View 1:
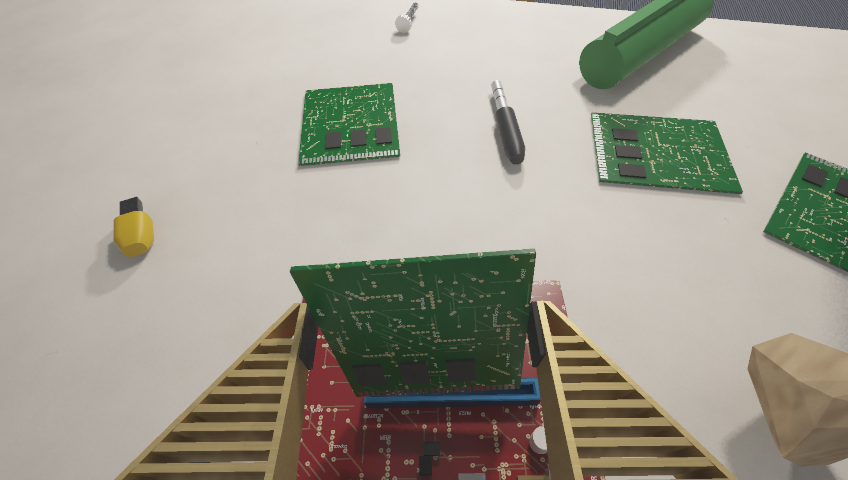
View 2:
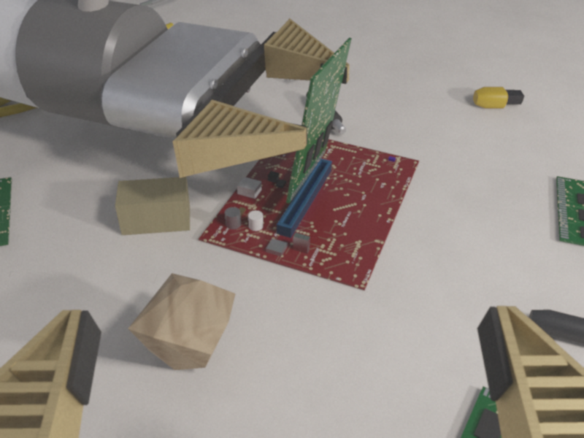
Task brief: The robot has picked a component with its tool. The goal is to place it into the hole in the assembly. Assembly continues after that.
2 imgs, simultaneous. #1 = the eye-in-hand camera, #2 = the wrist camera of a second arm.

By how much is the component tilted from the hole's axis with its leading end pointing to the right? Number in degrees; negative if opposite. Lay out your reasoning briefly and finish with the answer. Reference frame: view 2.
Leading end at (306,175)
50 mm back along its center line: (325,90)
If it were straight, that would be at (310,90)
The difference has a component of 15.0 px to the right
At about 2.13 px/mm, that's 15.0 / 2.13 = 7.0 mm
Its back end leans asin(7.0 / 50) = 8° that way, so its leading end points to the left
Answer: -8

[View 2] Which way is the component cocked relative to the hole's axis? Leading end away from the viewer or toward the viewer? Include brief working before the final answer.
If it were straight, the component would be seen about 53° from end-on
It's seen about 55° from end-on
Its back end leans 55 - 53 = 2° away from the viewer, so its leading end points toward the viewer
Answer: Toward

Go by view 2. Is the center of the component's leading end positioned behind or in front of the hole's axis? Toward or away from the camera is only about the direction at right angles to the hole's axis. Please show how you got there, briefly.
View 2: leading end at (306,175), hole at (306,190)
View 1: leading end at (436,390), hole at (452,390)
Let g be the gap along the axis, d the offset away from view 2's camera, and s the offset to the right in view 2
s ≈ 0.1 mm
In view 2 it looks 7.4 mm out along the axis: 0.78 g + 0.62 d = 7.4
In view 1 it looks -5.0 mm across the axis (right is positive): -0.89 d - 0.45 s = -5.0
Solving: g = 5.1 mm, d = 5.6 mm
Answer: Behind
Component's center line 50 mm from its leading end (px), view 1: (419,304)
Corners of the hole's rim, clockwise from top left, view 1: (371,386), (533,383), (534,393), (370,396)
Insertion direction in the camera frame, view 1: [0.03, 0.60, 0.80]
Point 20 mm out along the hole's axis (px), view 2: (307,158)
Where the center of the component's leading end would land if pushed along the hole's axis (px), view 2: (306,183)
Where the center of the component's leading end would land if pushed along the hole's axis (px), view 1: (437,395)

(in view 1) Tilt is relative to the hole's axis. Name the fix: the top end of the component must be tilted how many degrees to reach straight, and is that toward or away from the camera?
7 degrees toward the camera
